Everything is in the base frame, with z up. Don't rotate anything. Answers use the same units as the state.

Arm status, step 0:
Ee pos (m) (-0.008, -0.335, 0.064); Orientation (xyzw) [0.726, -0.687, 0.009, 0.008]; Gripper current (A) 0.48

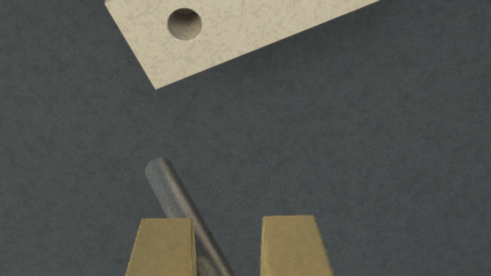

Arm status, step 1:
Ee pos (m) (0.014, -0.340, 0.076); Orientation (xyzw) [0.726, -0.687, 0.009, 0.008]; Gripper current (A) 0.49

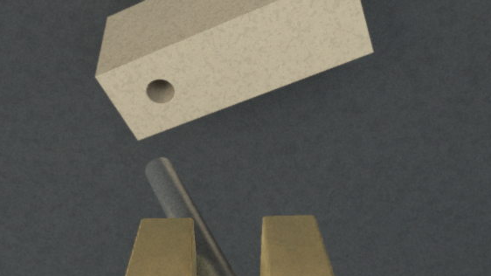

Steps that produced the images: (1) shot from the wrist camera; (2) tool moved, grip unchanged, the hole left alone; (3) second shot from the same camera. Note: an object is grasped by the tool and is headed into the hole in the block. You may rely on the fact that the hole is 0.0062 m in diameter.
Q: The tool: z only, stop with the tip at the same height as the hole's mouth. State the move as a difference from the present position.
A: (0.000, 0.000, -0.023)
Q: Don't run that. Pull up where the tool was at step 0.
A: (-0.008, -0.335, 0.064)
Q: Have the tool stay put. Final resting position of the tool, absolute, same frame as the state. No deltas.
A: (0.014, -0.340, 0.076)
